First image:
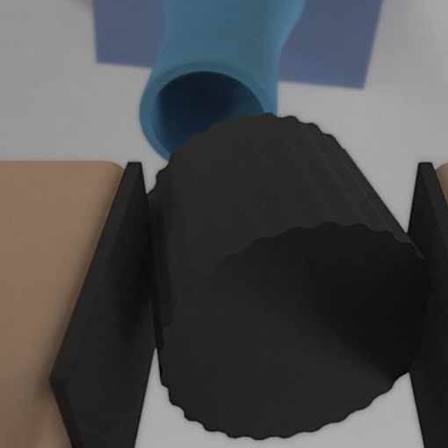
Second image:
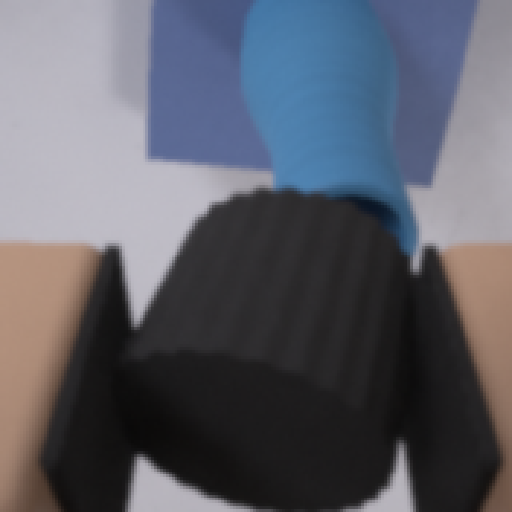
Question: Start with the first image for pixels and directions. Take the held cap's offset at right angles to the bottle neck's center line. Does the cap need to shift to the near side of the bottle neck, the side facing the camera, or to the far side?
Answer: near
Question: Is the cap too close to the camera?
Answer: No.
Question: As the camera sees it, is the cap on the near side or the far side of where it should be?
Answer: the far side
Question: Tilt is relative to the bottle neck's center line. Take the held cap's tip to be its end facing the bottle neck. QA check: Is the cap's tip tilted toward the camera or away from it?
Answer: The tip is tilted 7° away from the camera.
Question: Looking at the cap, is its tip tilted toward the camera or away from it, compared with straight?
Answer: away
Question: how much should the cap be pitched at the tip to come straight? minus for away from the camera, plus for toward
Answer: +7°
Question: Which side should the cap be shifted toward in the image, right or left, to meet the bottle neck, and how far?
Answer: Left, 5.2 mm
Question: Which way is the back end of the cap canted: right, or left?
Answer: It's canted right.
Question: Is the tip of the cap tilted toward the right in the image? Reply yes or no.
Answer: no
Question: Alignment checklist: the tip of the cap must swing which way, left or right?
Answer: right
